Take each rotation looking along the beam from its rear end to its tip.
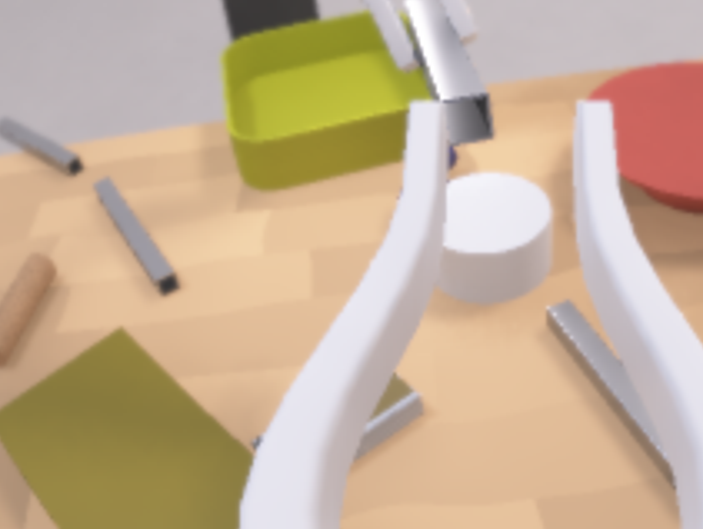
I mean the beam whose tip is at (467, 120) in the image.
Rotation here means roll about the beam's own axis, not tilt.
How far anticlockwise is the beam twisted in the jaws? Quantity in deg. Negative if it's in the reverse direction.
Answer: 16.5
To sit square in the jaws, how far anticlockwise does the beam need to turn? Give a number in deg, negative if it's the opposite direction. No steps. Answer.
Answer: -16.5
